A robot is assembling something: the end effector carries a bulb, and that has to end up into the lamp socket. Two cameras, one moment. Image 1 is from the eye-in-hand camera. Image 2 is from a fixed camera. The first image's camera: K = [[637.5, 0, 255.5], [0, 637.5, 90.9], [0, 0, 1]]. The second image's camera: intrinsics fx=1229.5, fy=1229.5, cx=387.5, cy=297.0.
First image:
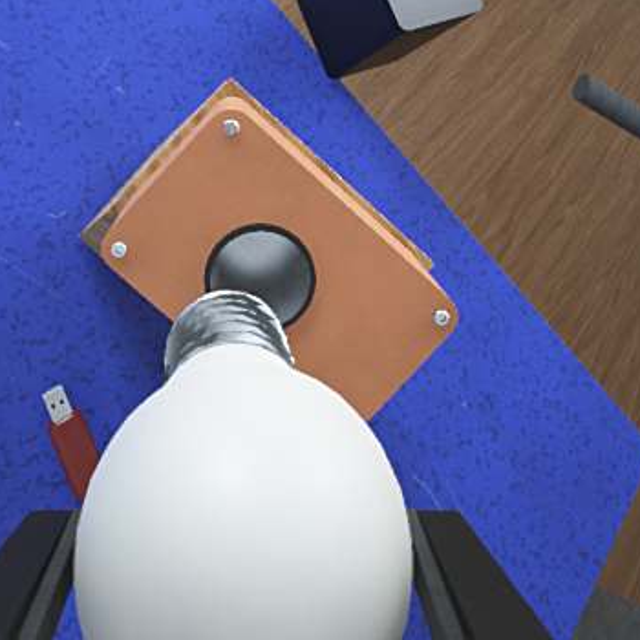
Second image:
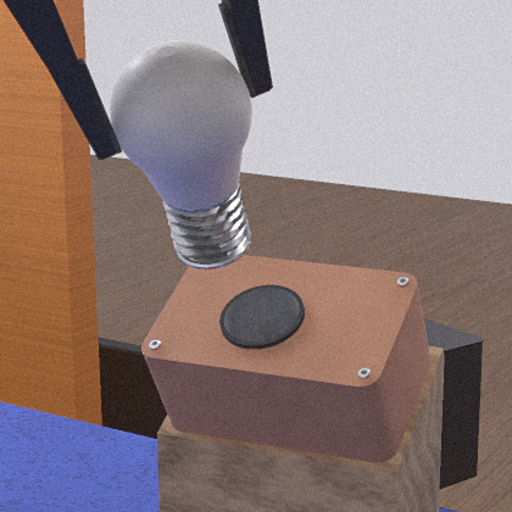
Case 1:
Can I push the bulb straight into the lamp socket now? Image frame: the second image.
Not yet. Swing the bulb's tail end 3.2° left, pivoting on its leading end. Move the bulb 8.6 mm right and 1.4 mm away from the camera. Then slide it straight in.
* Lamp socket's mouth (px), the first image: (260, 280)
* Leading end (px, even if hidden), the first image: (226, 345)
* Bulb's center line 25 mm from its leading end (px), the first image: (232, 412)
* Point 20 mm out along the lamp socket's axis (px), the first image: (263, 311)
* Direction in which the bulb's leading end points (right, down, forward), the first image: [-0.09, -0.07, 0.99]
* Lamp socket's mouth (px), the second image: (261, 314)
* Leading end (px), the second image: (214, 246)
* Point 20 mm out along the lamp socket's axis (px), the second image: (249, 273)
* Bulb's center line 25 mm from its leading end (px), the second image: (199, 186)
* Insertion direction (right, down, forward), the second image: [0.14, 0.72, 0.68]
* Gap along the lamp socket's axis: 37.2 mm
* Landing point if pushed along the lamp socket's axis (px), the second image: (239, 323)
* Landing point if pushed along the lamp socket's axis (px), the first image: (228, 281)
